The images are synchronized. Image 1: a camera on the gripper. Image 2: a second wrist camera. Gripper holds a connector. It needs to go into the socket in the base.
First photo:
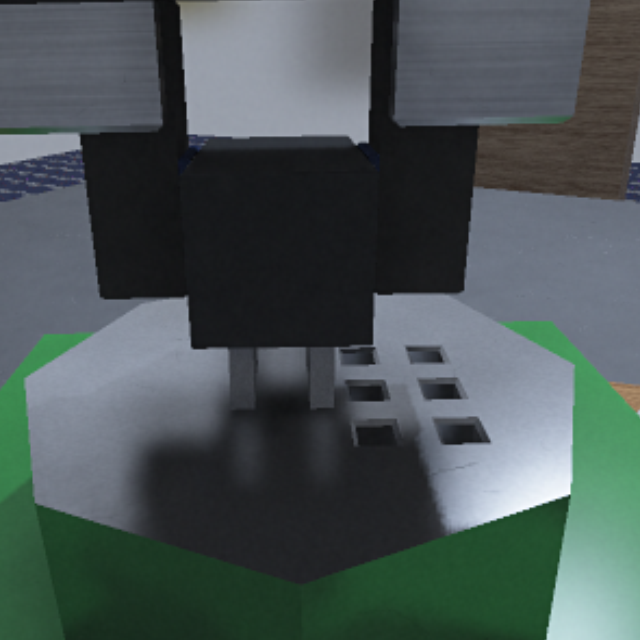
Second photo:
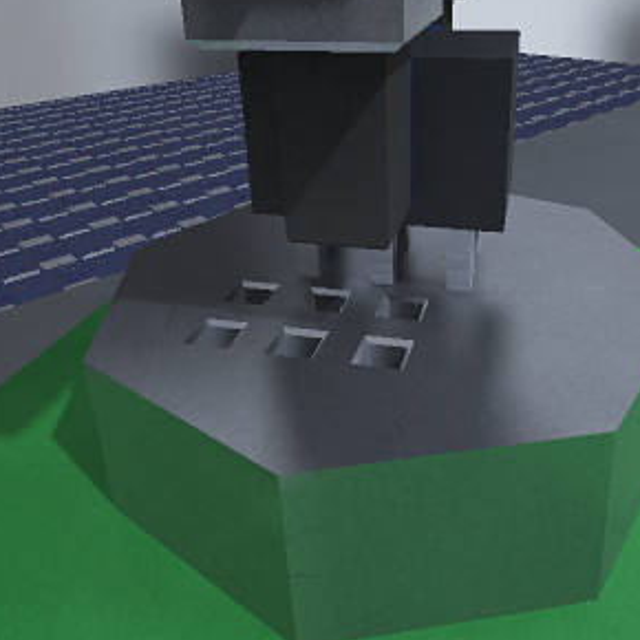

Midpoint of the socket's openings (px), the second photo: (311, 319)
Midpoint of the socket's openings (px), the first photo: (404, 389)

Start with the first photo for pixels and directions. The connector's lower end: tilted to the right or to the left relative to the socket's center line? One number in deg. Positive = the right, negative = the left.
-1.0

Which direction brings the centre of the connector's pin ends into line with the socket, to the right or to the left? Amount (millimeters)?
20.1 mm right
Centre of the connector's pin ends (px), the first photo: (281, 367)
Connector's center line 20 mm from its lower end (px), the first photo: (280, 255)

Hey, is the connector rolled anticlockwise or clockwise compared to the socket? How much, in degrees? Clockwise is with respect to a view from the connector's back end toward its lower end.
0.8° anticlockwise
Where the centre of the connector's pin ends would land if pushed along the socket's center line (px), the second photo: (392, 264)

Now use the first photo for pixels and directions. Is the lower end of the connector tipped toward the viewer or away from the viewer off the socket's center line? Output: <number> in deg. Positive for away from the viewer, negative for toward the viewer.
-1.2

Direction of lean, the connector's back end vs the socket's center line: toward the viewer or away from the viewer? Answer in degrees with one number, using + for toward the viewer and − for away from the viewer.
-1.2
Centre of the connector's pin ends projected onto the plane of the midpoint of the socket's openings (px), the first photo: (282, 370)

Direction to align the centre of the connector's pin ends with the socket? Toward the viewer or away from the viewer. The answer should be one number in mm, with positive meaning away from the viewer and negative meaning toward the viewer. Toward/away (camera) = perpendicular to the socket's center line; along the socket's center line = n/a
-5.7

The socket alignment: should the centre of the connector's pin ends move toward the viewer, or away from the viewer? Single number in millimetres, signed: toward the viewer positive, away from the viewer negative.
+5.7
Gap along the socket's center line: 0.6 mm
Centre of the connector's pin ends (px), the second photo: (392, 261)
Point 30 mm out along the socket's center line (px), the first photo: (412, 205)
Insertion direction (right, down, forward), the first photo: [0.04, 0.92, 0.38]
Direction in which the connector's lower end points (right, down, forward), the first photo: [0.02, 0.93, 0.37]
